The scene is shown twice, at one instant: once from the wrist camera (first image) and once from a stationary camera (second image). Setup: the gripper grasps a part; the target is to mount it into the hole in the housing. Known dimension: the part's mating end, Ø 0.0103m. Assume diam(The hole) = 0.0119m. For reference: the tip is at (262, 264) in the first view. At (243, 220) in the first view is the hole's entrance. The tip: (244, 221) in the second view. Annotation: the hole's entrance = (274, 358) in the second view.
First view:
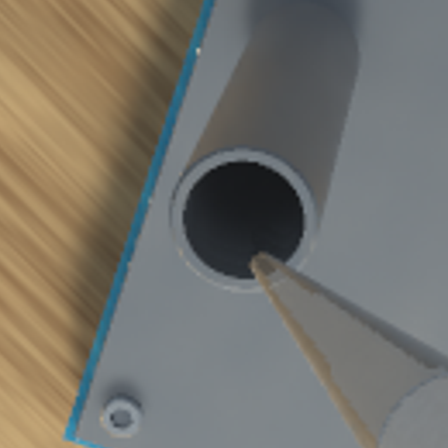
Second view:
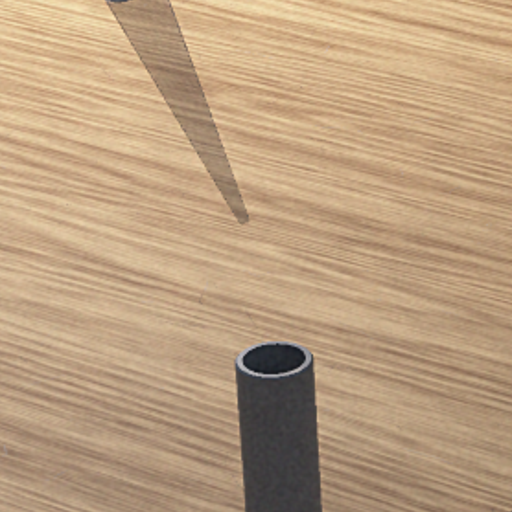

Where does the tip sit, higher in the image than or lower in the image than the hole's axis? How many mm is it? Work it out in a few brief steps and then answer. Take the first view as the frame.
Tip at (262, 264), hole at (243, 220)
Gap along the axis ≈ 31.1 mm
Pushed straight in, it lands at (289, 179)
Its miss has a component of 40.7 px toward the top of the picture
Scale that way ≈ 10.05 px/mm
Offset = 40.7 / 10.05 = 4.0 mm
Final answer: higher, 4.0 mm

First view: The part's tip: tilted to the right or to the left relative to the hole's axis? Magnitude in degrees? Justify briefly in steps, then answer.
Tip at (262, 264)
30 mm back along its center line: (365, 364)
If it were straight, that would be at (227, 373)
The difference has a component of 136.1 px to the right
At about 13.63 px/mm, that's 136.1 / 13.63 = 10.0 mm
Its back end leans asin(10.0 / 30) = 19° that way, so its tip points to the left
Final answer: left, 19°

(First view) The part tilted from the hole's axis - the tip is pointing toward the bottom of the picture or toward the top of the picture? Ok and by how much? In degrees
0°

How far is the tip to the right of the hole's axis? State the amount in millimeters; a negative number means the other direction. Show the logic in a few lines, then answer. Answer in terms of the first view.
Tip at (262, 264), hole at (243, 220)
Gap along the axis ≈ 31.1 mm
Pushed straight in, it lands at (289, 179)
Its miss has a component of 46.7 px to the right
Scale that way ≈ 10.31 px/mm
Offset = 46.7 / 10.31 = 4.5 mm
Final answer: 4.5
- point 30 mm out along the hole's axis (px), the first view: (211, 306)
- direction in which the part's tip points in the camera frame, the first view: [-0.33, -0.29, 0.90]
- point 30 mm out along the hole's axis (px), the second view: (264, 213)
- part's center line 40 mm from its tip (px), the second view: (155, 34)
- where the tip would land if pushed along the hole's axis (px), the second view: (254, 372)

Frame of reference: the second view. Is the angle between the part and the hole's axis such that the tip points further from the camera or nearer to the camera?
further

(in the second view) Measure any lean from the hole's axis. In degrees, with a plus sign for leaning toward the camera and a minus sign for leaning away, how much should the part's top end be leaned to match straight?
-4°
